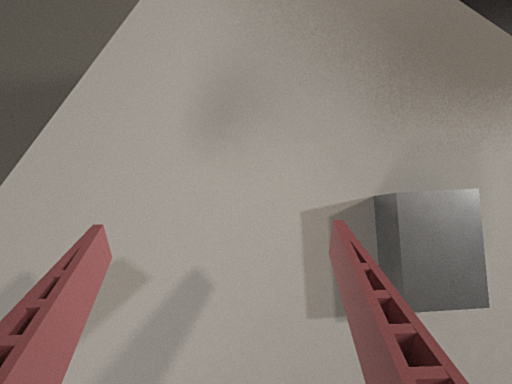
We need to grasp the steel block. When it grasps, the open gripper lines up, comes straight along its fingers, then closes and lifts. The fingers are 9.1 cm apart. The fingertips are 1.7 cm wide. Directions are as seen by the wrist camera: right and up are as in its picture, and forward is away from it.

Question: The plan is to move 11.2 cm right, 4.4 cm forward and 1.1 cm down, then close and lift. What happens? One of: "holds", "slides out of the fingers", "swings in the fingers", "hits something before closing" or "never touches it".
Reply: holds

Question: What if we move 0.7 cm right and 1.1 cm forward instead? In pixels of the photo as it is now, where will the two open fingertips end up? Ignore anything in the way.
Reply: [133, 237] and [340, 233]

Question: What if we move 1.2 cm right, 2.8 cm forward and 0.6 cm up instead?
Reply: [155, 221] and [342, 218]

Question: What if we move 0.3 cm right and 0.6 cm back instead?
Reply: [109, 243] and [342, 238]

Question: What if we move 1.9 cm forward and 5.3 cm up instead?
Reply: [125, 120] and [321, 118]

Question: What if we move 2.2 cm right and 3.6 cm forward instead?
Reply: [180, 231] and [358, 228]

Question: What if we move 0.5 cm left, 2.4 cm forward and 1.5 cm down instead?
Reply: [119, 266] and [310, 262]

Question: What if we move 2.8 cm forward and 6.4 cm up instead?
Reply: [132, 100] and [318, 99]
